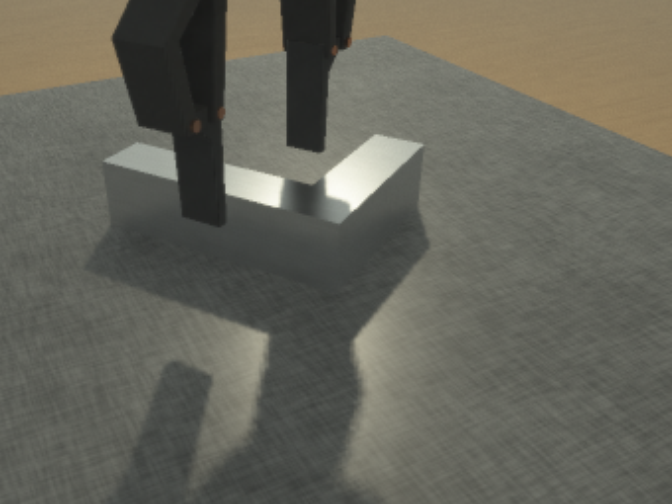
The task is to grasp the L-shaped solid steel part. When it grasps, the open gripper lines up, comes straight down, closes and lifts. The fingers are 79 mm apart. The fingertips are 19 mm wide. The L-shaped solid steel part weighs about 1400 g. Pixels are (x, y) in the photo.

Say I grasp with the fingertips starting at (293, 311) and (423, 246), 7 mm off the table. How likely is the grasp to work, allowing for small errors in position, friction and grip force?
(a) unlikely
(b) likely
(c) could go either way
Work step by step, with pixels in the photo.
Way in: clear.
The fingers overlap it by 27 mm from their tips.
They meet a corner or a slope.
That's too steep for friction to hold.
Answer: a
